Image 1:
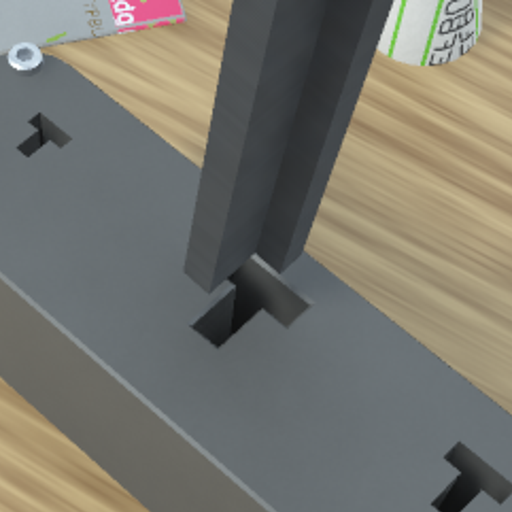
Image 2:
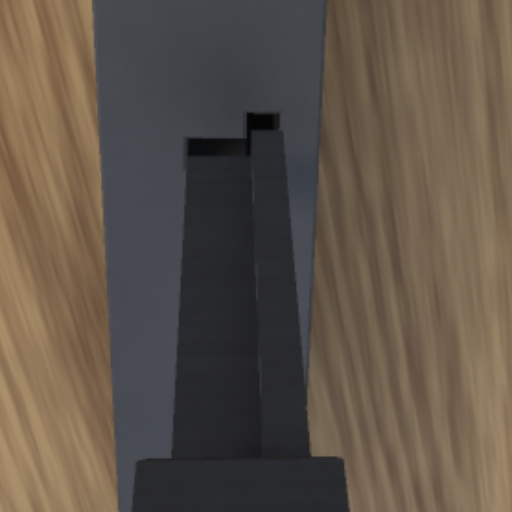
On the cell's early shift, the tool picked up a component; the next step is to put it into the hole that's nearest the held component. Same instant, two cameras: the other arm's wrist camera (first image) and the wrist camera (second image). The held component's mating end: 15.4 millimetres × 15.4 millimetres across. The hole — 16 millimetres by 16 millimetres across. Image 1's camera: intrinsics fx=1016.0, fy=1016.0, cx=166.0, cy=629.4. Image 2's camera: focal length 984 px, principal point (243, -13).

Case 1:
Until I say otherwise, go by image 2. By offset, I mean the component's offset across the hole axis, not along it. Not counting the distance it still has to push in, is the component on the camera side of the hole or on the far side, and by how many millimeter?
On the camera side, 3.3 mm.
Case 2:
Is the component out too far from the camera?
No
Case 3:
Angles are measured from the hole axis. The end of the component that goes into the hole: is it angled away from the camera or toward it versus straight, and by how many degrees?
Toward the camera, 5°
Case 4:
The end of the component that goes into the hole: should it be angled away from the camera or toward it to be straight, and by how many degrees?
Away from the camera, 5°
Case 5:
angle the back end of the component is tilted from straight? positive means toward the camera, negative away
-5°
